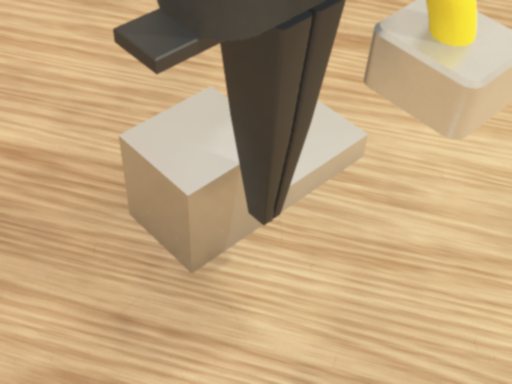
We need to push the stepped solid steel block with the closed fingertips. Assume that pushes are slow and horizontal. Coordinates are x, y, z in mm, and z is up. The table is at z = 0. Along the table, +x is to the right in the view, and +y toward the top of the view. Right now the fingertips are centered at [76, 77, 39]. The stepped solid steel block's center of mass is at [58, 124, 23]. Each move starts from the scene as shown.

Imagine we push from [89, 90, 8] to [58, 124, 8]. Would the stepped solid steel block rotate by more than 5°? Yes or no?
No

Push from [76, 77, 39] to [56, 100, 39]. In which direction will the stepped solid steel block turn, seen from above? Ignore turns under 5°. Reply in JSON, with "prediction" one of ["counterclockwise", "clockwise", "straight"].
{"prediction": "clockwise"}

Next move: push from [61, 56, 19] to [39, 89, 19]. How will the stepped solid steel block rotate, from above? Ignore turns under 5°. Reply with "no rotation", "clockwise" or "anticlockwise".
clockwise

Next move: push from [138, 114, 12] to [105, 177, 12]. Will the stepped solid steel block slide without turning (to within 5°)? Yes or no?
No

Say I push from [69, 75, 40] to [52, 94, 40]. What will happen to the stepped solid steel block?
It slides, and turns clockwise by about 10° (seen from above).

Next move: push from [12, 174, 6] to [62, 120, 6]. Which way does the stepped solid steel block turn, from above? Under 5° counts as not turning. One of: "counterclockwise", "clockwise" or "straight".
straight

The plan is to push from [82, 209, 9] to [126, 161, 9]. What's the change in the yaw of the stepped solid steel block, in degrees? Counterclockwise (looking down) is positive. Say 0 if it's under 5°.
-29

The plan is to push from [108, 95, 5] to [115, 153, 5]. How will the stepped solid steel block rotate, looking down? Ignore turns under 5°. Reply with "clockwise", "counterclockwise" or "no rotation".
counterclockwise

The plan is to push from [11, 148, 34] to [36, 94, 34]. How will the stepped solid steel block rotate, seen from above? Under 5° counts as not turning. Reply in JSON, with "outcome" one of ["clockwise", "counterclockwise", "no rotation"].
{"outcome": "counterclockwise"}

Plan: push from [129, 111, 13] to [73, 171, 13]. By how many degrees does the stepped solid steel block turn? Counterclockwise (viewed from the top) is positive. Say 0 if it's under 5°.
40

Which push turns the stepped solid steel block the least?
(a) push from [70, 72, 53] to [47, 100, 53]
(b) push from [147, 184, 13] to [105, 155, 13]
(b)
